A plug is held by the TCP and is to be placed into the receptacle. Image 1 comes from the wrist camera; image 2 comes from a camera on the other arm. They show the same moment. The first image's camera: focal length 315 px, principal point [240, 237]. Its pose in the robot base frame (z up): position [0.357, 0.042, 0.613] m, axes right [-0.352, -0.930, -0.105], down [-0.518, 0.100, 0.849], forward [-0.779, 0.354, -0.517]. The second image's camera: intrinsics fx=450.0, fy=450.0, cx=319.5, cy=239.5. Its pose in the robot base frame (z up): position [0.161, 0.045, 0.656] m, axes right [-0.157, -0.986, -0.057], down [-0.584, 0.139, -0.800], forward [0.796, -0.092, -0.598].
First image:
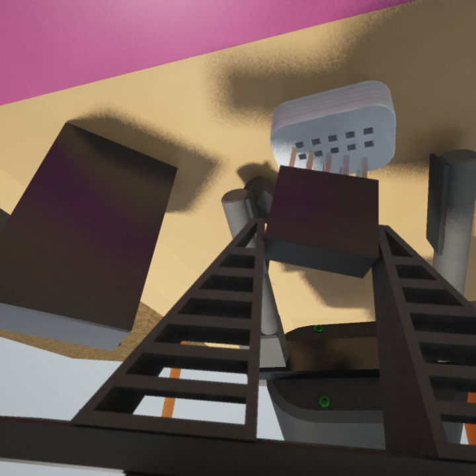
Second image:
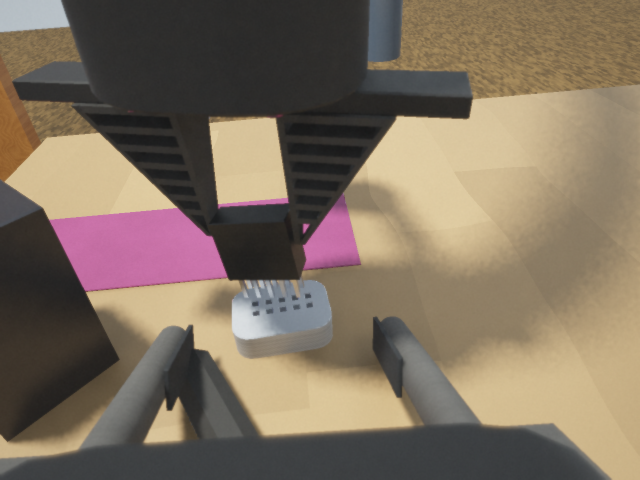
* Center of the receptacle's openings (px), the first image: [333, 145]
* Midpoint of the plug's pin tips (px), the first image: [327, 160]
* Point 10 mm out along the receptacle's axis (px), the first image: [335, 169]
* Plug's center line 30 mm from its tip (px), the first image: [317, 243]
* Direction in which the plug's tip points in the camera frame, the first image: [0.22, -0.83, 0.51]
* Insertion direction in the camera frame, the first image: [0.11, -0.85, 0.52]
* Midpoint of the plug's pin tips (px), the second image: [274, 291]
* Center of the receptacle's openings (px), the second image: [282, 304]
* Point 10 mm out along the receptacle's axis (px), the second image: [279, 284]
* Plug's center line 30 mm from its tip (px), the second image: [253, 224]
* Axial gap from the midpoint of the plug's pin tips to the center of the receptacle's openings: 0.65 cm
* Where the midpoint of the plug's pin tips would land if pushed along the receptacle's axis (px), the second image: [276, 304]
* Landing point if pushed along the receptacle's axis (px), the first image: [326, 145]

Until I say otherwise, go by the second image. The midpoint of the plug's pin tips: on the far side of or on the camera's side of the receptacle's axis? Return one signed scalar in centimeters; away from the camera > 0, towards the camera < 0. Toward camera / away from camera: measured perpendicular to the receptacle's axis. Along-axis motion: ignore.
+0.06

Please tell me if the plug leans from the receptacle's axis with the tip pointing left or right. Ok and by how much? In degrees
Right, 6°

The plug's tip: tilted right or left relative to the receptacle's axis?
Right

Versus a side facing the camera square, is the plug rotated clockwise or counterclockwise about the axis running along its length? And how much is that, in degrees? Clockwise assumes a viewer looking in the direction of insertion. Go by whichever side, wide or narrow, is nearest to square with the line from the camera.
Clockwise, 27°

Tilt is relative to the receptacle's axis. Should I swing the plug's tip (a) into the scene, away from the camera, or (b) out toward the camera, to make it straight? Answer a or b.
a

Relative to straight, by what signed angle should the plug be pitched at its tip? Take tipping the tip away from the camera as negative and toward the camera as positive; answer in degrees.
-3°

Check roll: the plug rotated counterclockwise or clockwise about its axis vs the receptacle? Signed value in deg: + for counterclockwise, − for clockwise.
-20
